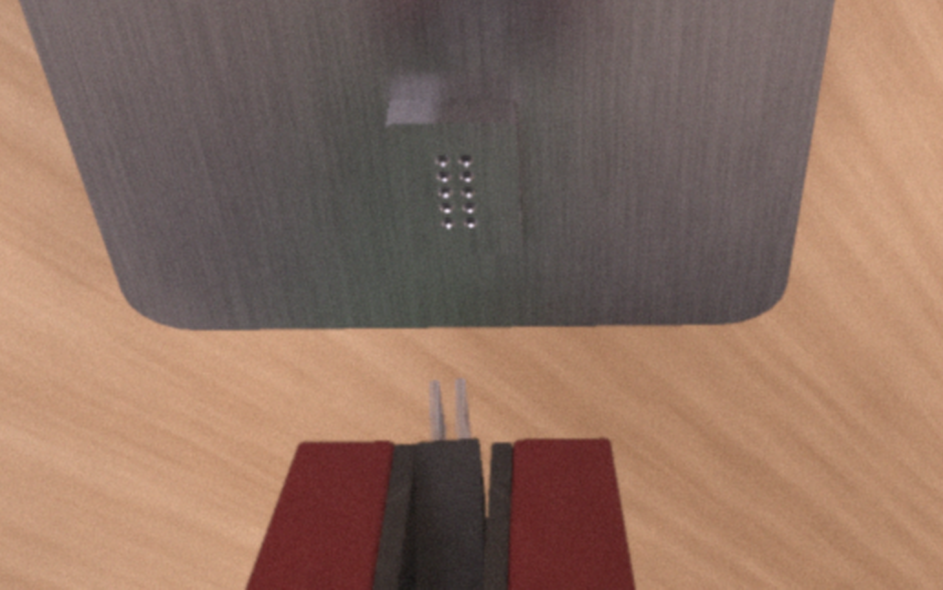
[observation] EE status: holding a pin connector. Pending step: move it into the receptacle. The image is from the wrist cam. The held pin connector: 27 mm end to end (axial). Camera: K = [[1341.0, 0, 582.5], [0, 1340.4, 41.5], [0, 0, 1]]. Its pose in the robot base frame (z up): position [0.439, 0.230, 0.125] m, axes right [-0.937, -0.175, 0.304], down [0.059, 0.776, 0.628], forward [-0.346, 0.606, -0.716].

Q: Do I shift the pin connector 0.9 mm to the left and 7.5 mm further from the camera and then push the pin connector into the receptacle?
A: No. That move goes the wrong way. Swing the pin connector's back end 5° to the left and 9° nearer to the camera, pivoting on its tip. Shift the pin connector 0.9 mm to the left and 7.5 mm nearer to the camera. Then push it straight in.
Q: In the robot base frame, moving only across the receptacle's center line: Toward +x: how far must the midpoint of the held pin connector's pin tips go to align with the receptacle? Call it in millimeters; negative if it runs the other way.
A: 1.5
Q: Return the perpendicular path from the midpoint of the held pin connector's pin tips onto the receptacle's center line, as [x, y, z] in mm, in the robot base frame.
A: [1.5, -7.4, -0.1]
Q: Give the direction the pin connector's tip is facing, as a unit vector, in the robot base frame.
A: [-0.19, -0.20, -0.96]
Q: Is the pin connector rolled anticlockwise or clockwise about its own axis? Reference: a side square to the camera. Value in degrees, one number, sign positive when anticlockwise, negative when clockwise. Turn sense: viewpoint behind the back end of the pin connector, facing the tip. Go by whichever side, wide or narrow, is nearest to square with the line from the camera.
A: 3
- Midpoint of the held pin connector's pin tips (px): (450, 403)
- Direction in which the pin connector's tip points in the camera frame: [-0.08, -0.77, 0.64]
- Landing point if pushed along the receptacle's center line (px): (461, 236)
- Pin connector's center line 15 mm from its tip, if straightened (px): (441, 541)
